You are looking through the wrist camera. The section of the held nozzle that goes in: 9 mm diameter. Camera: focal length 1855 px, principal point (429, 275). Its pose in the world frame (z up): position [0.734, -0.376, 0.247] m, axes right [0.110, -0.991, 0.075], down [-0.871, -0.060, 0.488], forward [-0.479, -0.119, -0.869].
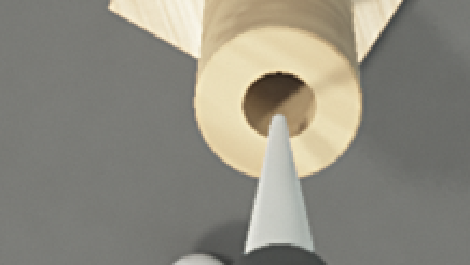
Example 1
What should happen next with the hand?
It's lined up and straight, so guide it straight in.
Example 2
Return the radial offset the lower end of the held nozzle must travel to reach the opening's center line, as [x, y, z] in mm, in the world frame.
[0.0, 0.0, 0.0]
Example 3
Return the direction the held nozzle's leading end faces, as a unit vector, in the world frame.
[0.00, 0.00, -1.00]
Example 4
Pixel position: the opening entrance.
(279, 106)
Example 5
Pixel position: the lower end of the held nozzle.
(279, 121)
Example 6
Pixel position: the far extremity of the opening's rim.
(279, 139)
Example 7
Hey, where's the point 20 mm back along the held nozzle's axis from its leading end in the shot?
(279, 190)
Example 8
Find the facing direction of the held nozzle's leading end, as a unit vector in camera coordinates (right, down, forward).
[-0.07, -0.49, 0.87]
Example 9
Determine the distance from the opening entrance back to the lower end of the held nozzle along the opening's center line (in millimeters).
4.8
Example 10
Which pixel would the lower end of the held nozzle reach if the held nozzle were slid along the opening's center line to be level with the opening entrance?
(278, 106)
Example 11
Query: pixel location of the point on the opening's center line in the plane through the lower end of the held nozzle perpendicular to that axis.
(279, 121)
